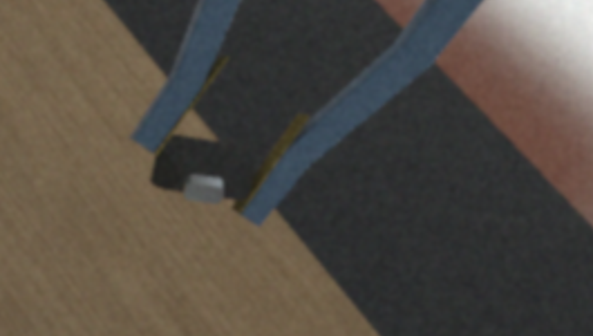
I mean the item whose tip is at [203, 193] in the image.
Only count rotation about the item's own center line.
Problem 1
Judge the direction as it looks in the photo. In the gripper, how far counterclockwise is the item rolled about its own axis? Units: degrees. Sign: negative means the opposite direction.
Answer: 27.1
